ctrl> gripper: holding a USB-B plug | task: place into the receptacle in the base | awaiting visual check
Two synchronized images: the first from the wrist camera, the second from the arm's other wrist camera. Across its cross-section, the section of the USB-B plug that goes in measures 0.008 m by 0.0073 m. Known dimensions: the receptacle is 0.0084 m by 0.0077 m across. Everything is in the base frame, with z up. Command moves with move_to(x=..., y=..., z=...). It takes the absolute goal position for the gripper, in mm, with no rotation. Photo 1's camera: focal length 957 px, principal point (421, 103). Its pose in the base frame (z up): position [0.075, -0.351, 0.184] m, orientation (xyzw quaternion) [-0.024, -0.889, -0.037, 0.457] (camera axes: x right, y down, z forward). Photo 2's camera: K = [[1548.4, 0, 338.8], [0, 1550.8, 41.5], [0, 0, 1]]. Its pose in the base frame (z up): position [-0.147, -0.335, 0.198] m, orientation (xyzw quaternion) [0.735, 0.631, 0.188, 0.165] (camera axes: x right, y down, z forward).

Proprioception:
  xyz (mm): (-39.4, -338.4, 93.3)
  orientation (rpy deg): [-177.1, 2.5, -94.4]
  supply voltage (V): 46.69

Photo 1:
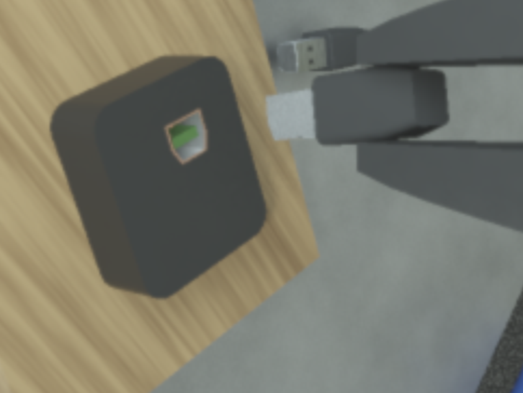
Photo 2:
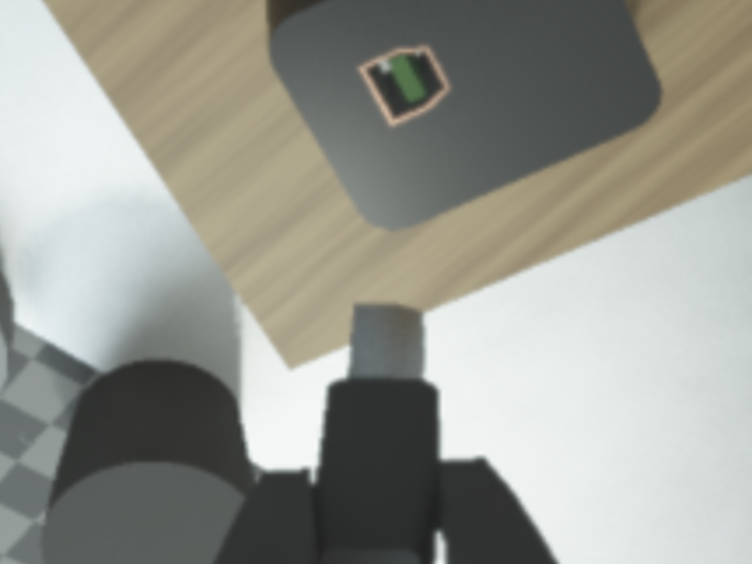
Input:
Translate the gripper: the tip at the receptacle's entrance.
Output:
move_to(x=-48.2, y=-332.0, z=58.7)
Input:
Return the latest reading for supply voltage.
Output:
46.69 V
